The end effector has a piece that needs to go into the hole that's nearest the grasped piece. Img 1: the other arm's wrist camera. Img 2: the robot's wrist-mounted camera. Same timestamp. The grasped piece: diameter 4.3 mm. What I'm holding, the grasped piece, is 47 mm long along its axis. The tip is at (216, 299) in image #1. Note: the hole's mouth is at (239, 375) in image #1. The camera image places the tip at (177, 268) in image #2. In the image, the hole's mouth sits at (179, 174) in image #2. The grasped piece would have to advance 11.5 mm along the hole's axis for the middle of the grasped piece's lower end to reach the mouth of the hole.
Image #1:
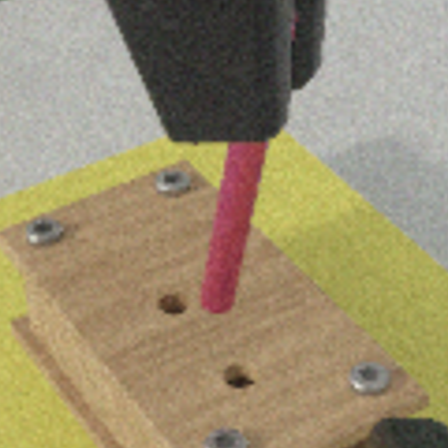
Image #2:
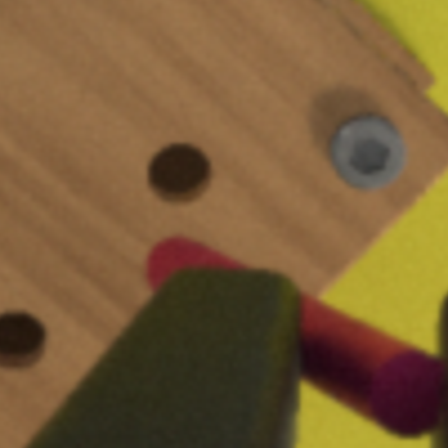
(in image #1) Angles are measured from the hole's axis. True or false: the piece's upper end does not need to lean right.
true
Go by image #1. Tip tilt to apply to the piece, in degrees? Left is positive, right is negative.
-8°
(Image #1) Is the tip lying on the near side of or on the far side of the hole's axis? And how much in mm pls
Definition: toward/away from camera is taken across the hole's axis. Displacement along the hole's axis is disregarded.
2 mm to the far side
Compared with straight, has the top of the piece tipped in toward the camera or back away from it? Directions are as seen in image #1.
It has tipped 13 degrees in toward the camera.
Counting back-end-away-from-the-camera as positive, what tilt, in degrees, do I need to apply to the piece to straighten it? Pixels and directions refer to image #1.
13 degrees
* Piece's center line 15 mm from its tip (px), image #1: (232, 222)
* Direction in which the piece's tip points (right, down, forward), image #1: [-0.13, 0.54, 0.83]
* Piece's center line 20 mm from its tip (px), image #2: (259, 312)
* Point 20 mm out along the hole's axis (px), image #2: (198, 269)
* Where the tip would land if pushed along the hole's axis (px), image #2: (167, 213)
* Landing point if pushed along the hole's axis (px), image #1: (219, 367)
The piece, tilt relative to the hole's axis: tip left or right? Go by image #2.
Left
